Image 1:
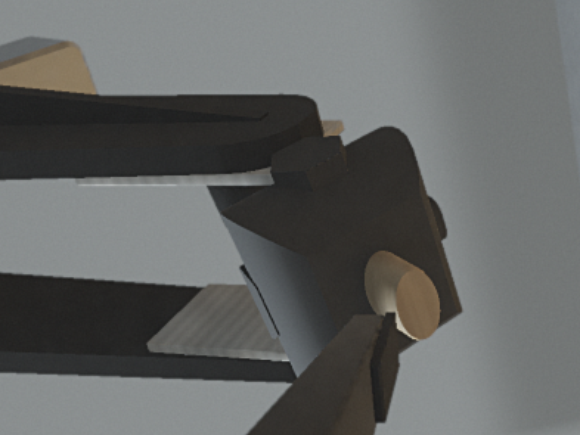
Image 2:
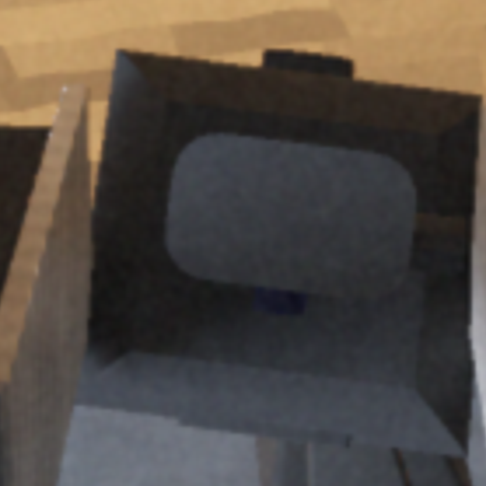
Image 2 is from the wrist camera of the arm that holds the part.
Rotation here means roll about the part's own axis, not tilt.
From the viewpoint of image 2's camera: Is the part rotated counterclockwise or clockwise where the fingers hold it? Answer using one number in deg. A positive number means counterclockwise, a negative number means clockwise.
-5.9
